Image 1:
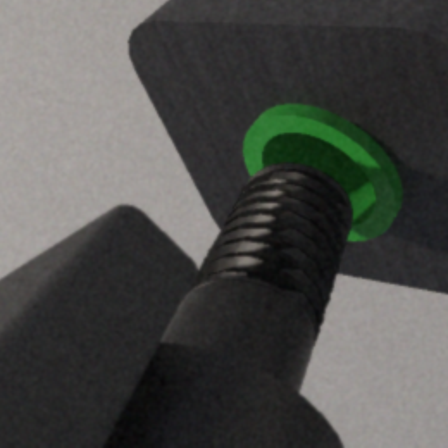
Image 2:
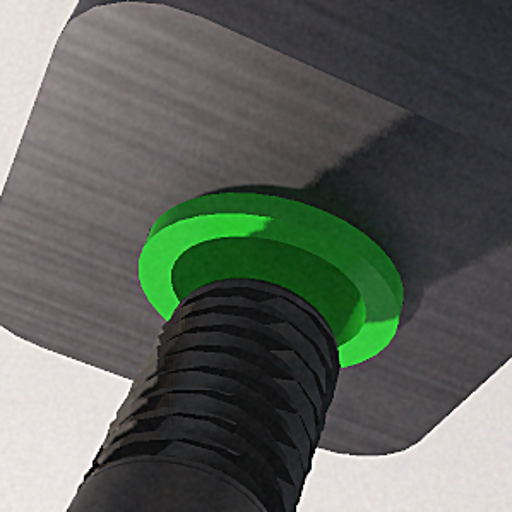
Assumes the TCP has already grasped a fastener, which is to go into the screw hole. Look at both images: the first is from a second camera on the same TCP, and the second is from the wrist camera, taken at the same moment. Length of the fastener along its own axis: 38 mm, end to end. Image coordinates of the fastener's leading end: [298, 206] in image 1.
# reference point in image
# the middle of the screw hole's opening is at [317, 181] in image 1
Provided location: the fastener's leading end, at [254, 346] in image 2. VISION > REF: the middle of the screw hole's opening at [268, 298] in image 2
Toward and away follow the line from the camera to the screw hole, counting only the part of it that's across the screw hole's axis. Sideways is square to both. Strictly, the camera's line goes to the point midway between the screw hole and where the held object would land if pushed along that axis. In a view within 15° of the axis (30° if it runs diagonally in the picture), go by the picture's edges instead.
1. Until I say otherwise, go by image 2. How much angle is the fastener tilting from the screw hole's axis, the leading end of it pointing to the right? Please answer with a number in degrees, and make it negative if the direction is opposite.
4
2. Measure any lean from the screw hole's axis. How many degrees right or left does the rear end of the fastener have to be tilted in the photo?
4° right.
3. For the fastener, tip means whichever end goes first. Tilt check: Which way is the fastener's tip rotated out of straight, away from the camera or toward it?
The tip is rotated 18° away from the camera.
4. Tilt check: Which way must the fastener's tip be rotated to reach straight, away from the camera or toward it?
The tip must be rotated 18° toward the camera.
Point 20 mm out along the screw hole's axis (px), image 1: [205, 343]
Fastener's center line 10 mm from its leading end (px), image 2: [209, 455]
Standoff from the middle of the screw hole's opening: 3.7 mm
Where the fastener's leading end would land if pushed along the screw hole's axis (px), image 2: [268, 300]
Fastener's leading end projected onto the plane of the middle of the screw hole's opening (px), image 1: [315, 181]
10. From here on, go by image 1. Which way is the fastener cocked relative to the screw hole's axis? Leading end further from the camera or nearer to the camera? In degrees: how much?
17° further
